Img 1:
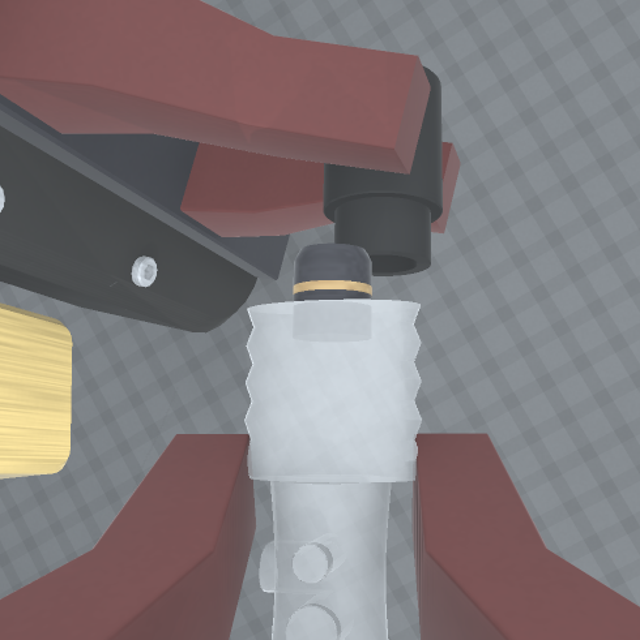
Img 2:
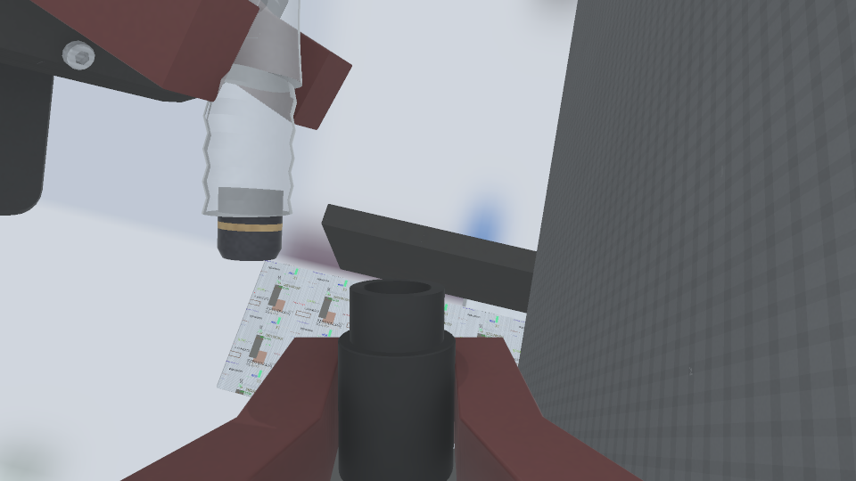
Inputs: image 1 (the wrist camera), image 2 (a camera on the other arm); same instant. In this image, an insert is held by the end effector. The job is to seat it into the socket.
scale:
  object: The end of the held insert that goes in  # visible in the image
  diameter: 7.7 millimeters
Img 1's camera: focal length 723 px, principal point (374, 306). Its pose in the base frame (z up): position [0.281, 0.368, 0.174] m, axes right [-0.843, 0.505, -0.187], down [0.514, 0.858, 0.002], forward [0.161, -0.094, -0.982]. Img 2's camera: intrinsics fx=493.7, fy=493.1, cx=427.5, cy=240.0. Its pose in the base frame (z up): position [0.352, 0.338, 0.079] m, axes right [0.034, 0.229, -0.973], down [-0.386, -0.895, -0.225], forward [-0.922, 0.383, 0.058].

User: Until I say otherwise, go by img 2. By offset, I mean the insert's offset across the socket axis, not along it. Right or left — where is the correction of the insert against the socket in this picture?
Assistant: Right
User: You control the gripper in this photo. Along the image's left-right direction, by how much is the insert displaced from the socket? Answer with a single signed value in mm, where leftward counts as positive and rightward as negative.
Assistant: +18.4 mm
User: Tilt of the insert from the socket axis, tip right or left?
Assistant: left
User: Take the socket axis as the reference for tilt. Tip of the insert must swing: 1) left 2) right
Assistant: 2
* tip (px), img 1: (333, 251)
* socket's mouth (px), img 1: (382, 264)
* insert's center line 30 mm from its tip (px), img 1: (330, 567)
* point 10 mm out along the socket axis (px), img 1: (382, 343)
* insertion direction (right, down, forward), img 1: [0.01, -0.98, 0.21]
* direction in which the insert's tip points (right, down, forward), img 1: [0.00, -0.99, 0.16]
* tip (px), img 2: (249, 257)
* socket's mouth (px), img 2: (397, 286)
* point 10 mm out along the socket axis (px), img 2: (398, 208)
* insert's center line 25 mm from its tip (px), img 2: (255, 54)
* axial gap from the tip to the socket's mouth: 3.6 mm
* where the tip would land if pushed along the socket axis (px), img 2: (250, 285)
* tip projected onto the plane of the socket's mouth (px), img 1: (333, 216)
